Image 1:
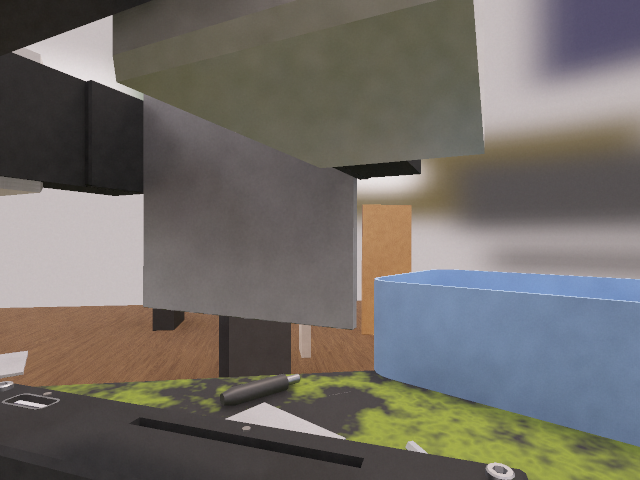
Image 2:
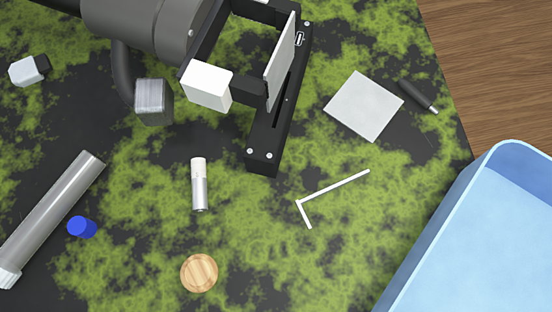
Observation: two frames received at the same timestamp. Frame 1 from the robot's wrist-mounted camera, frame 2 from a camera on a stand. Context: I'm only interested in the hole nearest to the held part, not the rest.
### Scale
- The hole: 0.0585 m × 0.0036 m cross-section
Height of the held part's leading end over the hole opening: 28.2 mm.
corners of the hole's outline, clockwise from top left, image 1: (128, 423), (139, 417), (364, 458), (360, 468)
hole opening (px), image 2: (281, 98)
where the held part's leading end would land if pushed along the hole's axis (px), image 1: (236, 439)
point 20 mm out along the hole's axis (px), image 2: (281, 88)
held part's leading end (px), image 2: (281, 83)
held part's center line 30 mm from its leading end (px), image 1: (236, 185)
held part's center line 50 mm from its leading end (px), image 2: (279, 50)
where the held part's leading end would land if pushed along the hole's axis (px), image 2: (281, 98)
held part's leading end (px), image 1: (236, 316)
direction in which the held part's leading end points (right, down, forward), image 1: [0.00, 1.00, 0.00]
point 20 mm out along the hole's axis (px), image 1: (236, 352)

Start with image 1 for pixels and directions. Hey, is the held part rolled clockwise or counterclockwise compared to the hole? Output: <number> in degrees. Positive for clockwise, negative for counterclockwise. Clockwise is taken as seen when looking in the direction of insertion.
6.7
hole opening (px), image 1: (236, 439)
